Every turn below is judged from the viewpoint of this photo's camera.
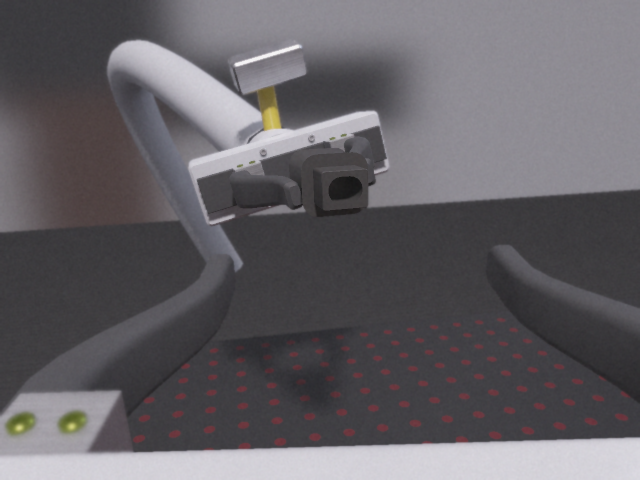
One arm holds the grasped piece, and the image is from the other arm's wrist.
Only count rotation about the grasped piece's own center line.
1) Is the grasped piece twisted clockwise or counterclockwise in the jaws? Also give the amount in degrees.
13 degrees clockwise
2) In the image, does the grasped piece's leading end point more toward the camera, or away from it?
toward
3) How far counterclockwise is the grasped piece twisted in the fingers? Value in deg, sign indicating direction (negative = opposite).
-13
